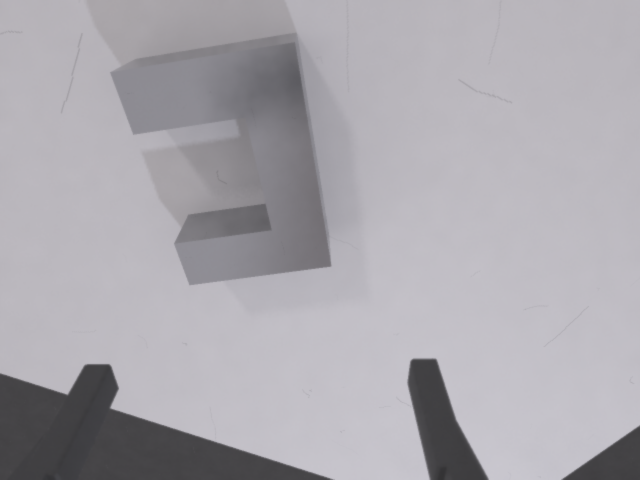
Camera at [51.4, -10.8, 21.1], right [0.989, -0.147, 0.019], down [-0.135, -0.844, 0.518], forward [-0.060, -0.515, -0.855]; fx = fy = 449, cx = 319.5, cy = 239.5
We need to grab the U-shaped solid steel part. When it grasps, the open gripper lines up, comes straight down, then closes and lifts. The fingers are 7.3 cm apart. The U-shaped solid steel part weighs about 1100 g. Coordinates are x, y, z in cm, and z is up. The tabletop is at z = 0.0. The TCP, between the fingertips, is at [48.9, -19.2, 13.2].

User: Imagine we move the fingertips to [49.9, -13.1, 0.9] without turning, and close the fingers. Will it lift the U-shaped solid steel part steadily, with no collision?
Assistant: No.

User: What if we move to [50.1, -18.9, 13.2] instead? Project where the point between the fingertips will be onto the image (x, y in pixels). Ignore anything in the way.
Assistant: [311, 360]

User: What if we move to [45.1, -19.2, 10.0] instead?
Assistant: [155, 309]

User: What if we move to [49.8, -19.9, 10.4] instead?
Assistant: [306, 315]

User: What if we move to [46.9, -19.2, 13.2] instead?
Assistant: [188, 382]

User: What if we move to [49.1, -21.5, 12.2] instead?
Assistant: [291, 400]

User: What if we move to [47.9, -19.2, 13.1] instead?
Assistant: [226, 375]

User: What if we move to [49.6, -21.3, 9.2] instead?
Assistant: [306, 323]
